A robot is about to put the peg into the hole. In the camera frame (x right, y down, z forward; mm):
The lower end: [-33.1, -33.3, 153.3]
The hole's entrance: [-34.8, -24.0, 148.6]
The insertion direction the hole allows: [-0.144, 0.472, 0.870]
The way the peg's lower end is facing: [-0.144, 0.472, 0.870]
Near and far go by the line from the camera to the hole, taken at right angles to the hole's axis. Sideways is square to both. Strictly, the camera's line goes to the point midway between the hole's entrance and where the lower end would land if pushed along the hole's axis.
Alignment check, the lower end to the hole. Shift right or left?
Left

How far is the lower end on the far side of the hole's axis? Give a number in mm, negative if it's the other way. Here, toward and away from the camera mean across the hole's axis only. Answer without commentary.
+10.0

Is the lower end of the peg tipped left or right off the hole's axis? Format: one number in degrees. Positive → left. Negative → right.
0
